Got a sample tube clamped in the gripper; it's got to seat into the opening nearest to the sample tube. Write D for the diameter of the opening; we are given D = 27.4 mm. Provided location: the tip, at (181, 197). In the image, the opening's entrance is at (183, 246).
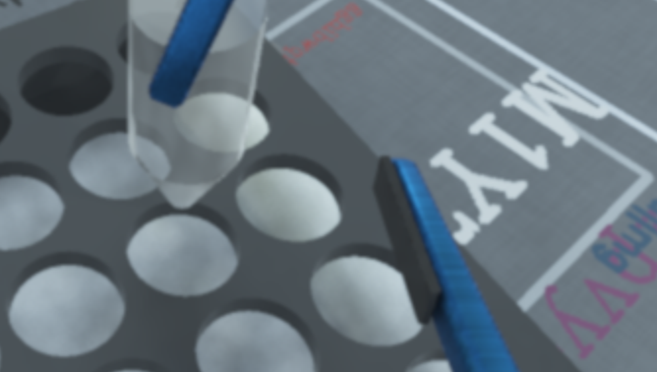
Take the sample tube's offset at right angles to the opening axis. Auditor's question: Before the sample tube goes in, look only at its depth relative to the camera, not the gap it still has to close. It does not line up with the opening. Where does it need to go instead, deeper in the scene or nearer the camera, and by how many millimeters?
Nearer the camera, 10.2 mm
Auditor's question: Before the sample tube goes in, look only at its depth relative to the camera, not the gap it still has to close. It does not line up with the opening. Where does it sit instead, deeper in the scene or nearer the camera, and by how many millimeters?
Deeper in the scene, 10.2 mm
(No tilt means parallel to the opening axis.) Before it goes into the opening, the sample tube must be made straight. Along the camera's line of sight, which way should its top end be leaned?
Away from the camera
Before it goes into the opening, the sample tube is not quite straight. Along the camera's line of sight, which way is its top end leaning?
Toward the camera
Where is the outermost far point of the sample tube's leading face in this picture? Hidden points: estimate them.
(182, 186)
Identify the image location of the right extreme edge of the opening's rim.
(239, 252)
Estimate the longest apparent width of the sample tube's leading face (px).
26 px
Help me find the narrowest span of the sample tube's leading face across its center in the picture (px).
21 px
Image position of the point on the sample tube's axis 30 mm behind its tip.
(188, 118)
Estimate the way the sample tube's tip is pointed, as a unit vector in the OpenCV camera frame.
[0.02, 0.60, 0.80]
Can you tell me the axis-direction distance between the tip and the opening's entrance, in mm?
5.9 mm
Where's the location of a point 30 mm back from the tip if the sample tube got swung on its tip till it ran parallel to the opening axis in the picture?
(190, 115)
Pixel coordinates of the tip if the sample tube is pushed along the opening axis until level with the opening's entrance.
(180, 211)
